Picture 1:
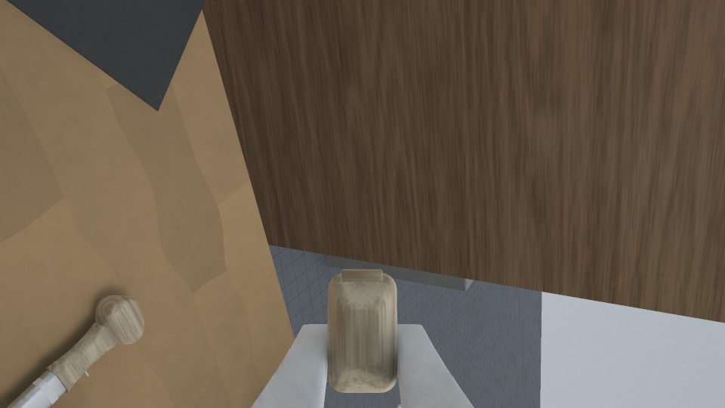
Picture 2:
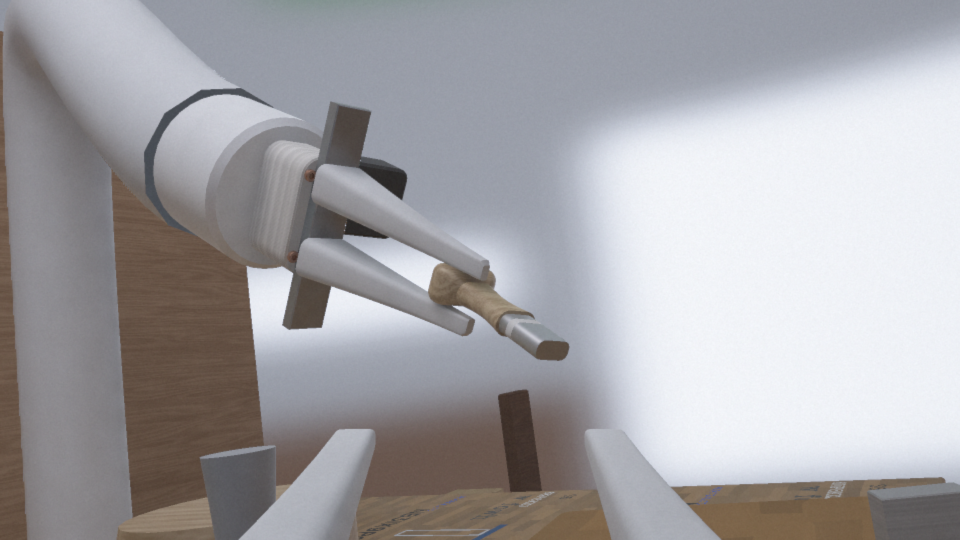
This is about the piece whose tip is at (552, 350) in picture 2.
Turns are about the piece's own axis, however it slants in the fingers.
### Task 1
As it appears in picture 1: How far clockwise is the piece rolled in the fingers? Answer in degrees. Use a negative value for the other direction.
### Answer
0
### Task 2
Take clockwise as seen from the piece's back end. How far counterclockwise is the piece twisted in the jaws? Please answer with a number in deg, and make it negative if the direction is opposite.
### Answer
0
